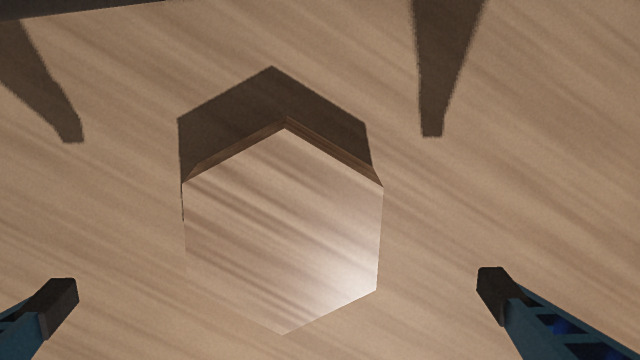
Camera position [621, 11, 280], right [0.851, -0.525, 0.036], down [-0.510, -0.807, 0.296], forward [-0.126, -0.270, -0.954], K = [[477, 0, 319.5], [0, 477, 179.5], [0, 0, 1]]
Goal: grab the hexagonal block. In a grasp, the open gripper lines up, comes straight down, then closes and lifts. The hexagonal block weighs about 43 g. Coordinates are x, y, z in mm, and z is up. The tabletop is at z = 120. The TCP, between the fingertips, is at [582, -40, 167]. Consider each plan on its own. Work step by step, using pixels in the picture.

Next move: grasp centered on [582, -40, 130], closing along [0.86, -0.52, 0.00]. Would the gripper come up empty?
Open fingertips: [127, 232] and [438, 225]
Their height above the table: 10 mm
Way in: clear.
The fingers overlap it by 13 mm from their tips.
Width at the pads: 60 mm
Once gripped, the pads press on it head-on.
Weight: about 43 g
Center of mass: [284, 225], 2 mm horizontally from the middle of where it's gripped
The pads can hold that.
Answer: No

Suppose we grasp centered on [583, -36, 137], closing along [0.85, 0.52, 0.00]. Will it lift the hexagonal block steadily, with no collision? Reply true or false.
Open fingertips: [215, 354] and [357, 82]
Their height above the table: 17 mm
Way in: clear.
The fingers overlap it by 6 mm from their tips.
Width at the pads: 61 mm
Once gripped, the pads press on it about 5° from head-on.
Weight: about 43 g
Center of mass: [284, 225], 2 mm horizontally from the middle of where it's gripped
The pads can hold that.
Answer: true
